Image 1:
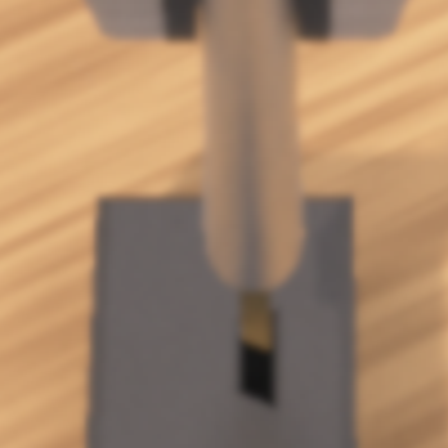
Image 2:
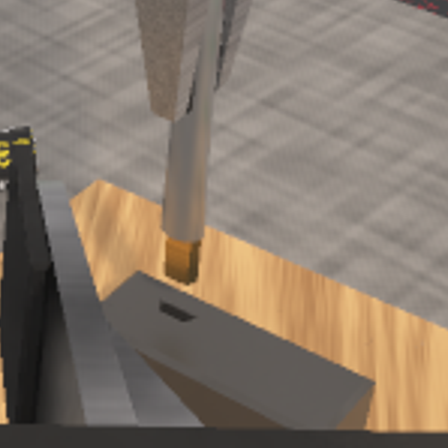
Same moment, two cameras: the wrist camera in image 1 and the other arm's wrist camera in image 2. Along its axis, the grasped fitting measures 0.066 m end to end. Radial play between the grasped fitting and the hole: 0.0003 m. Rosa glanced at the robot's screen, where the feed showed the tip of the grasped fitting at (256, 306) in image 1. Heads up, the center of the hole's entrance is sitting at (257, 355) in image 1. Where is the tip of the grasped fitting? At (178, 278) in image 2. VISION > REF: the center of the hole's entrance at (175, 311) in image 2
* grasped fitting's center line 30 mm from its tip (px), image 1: (250, 89)
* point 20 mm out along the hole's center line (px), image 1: (254, 228)
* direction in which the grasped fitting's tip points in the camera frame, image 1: [0.00, 0.52, 0.85]
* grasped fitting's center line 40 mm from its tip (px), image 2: (194, 89)
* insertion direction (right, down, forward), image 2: [0.05, 0.78, 0.62]
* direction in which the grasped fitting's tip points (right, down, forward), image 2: [0.05, 0.78, 0.62]
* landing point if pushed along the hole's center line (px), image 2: (175, 311)
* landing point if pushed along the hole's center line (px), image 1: (257, 355)
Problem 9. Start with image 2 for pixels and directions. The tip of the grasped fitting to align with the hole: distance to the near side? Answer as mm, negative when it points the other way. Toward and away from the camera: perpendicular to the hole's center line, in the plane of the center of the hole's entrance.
0
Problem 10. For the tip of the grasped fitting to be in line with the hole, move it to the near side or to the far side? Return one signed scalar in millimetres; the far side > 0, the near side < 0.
0
